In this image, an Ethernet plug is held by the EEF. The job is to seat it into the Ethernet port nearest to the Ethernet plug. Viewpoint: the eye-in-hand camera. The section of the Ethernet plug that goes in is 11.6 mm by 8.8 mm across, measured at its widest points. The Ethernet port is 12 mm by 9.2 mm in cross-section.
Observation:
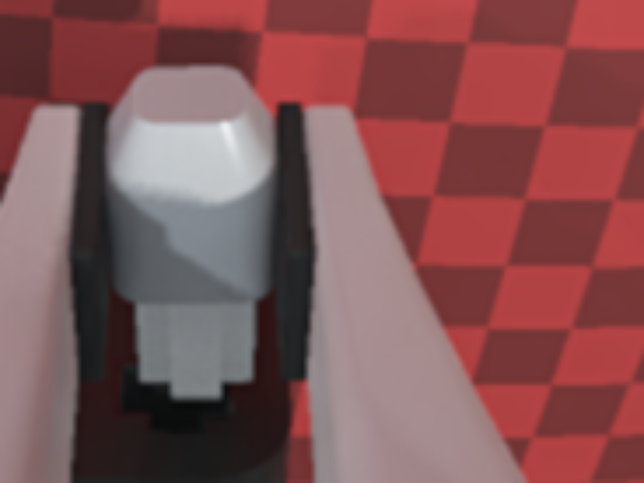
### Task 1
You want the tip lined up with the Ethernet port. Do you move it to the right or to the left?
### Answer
left
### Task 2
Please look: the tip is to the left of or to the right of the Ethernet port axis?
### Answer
right
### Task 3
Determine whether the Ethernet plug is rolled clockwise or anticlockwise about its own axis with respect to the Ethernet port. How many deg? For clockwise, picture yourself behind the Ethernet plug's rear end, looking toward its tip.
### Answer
0 degrees
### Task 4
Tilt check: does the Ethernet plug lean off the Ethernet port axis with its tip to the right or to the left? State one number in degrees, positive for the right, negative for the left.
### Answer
1
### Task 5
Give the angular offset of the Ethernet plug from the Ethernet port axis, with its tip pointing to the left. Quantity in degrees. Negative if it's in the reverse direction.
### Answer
-1
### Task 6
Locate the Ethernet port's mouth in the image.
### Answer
[175, 388]
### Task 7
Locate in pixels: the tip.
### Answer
[196, 359]
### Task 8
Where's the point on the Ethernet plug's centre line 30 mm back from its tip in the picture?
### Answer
[190, 147]
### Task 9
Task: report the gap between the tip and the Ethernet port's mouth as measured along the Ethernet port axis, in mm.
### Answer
4.8 mm
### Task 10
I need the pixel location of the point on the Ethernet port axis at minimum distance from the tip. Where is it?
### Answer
[175, 359]
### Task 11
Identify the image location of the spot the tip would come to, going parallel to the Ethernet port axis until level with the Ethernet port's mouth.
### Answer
[196, 388]
